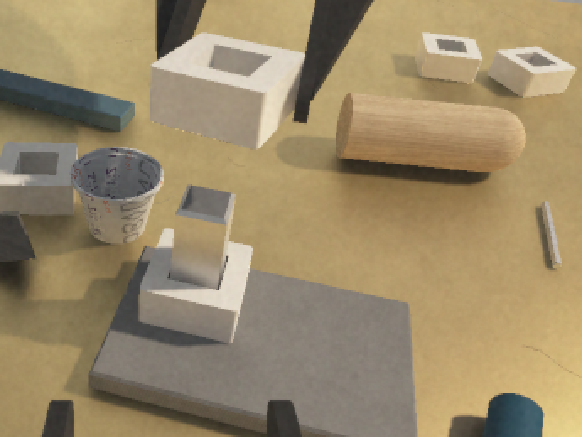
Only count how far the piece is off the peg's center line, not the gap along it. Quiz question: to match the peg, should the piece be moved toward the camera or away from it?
Toward it

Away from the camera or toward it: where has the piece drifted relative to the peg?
Away from it

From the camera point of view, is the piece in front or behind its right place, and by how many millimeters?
Behind, 6.4 mm

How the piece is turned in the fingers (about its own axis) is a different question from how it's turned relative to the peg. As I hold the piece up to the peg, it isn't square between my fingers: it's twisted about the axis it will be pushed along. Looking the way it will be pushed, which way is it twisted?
Clockwise

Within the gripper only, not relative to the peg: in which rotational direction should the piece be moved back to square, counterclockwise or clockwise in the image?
Counterclockwise

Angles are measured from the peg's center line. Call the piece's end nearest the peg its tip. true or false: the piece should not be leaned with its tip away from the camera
false

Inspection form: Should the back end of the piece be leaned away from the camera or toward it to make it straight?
The back end should be leaned 4° toward the camera.

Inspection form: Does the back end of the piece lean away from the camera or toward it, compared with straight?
The back end leans 4° away from the camera.

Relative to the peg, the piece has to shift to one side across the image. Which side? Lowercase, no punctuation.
left

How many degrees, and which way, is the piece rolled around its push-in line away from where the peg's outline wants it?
14° clockwise.

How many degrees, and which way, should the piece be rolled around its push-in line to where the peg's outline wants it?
14° counterclockwise.
